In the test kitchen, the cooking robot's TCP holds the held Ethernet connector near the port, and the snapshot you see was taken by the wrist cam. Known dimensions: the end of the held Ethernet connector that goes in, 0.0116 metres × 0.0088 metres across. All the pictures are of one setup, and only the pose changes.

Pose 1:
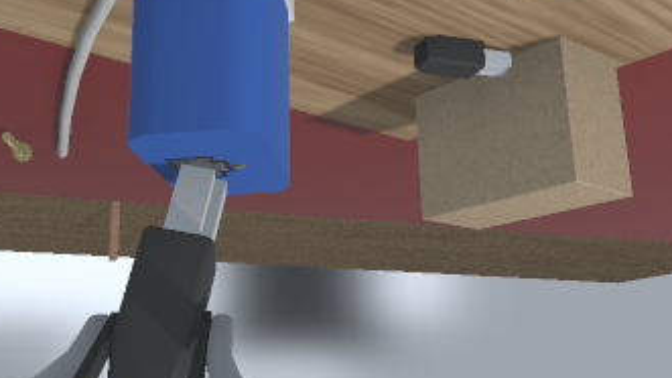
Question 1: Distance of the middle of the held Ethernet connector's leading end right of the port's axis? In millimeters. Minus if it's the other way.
0.4
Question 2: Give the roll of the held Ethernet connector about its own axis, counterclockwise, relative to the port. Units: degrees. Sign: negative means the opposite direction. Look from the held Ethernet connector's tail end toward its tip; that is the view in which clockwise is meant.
-10.9
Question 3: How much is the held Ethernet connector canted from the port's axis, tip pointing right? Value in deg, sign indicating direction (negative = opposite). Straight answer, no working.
12.4

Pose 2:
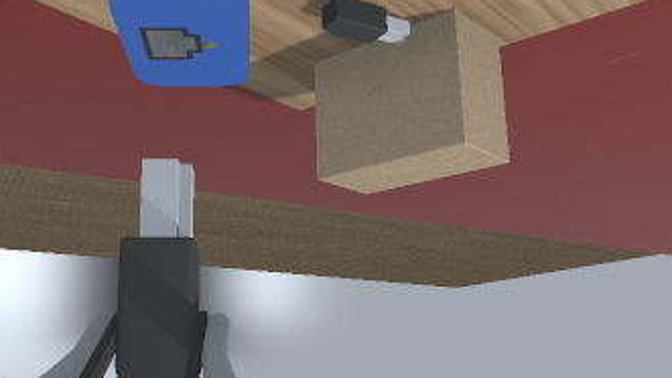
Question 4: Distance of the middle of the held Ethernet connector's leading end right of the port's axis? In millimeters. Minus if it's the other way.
0.0
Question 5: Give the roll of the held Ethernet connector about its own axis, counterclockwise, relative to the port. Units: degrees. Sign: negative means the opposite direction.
0.0
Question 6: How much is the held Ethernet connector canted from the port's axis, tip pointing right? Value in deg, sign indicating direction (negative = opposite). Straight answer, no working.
0.0

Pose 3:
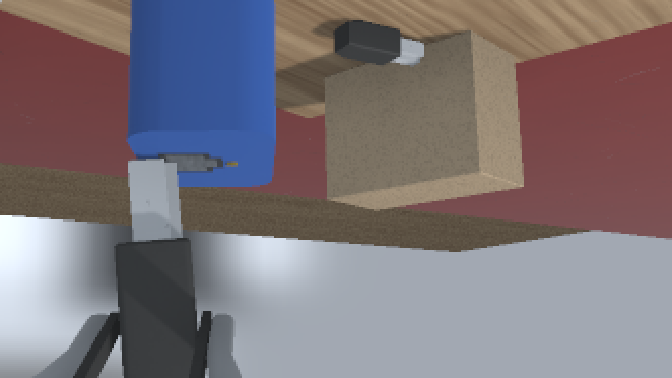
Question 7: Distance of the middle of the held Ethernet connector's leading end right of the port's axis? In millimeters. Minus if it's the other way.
-7.6
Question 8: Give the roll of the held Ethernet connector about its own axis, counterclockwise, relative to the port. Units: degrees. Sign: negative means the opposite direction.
-7.6
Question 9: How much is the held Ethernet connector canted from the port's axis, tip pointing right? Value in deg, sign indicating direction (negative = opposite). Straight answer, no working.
-5.6

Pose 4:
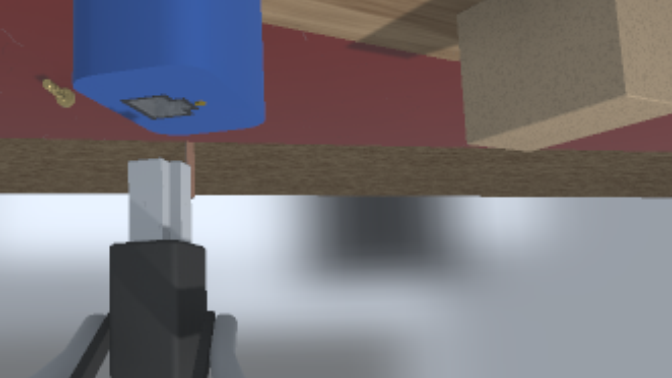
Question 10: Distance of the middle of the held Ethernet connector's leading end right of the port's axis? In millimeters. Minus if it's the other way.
-0.2
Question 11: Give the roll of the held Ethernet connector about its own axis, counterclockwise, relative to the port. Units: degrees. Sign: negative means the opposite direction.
0.0
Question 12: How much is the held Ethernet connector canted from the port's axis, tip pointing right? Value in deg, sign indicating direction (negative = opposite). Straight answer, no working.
0.1

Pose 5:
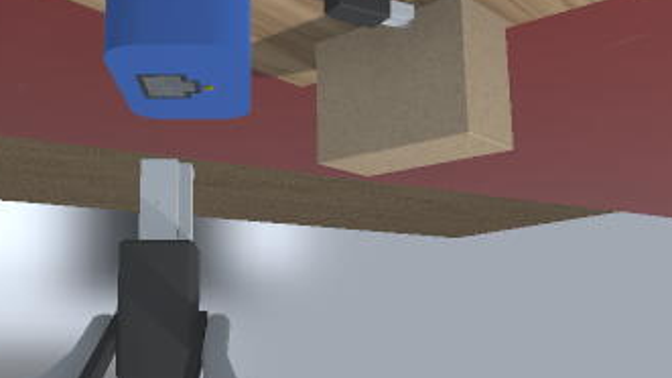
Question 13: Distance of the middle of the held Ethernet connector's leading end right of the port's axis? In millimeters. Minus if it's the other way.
0.0
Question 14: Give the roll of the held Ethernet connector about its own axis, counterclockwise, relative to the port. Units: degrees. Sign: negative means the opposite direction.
0.0
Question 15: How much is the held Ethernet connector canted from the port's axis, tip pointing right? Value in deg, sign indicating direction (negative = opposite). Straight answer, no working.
0.2

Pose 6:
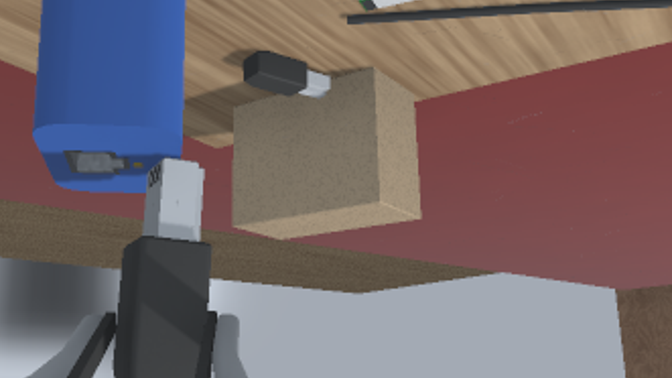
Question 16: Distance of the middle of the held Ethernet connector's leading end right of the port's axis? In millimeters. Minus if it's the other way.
14.9
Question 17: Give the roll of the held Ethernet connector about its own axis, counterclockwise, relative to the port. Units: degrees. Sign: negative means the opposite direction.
-15.4
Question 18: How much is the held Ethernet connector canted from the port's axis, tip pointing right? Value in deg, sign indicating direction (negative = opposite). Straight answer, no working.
2.8

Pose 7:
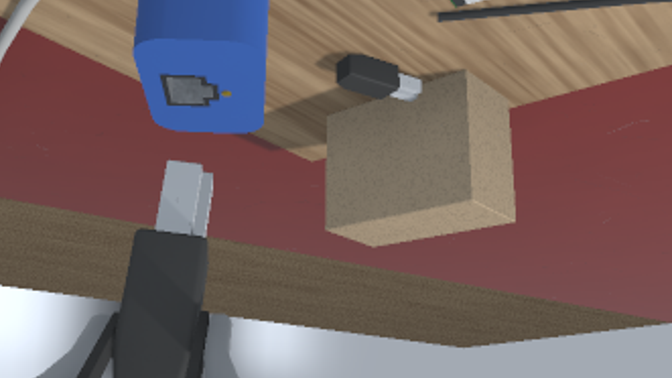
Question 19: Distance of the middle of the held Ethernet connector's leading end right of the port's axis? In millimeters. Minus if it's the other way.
1.3
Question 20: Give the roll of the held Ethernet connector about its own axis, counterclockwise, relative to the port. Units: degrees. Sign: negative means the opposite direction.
-2.4
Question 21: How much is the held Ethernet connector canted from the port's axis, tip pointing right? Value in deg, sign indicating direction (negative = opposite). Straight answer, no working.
4.9

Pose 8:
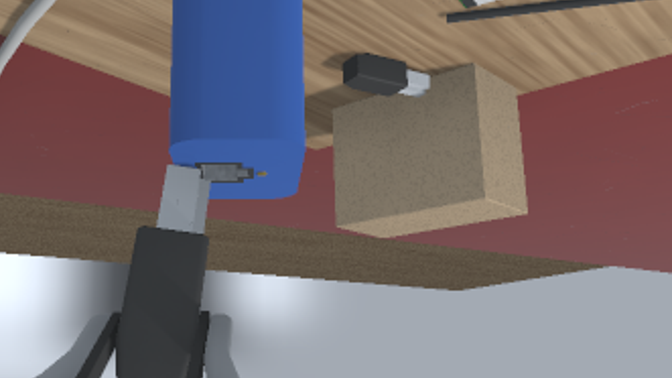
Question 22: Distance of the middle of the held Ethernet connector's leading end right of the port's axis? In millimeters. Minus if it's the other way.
-7.5
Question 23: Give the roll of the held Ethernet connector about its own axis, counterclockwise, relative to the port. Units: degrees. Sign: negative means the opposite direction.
-7.4
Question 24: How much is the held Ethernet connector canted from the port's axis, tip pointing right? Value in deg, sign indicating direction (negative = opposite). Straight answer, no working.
6.4
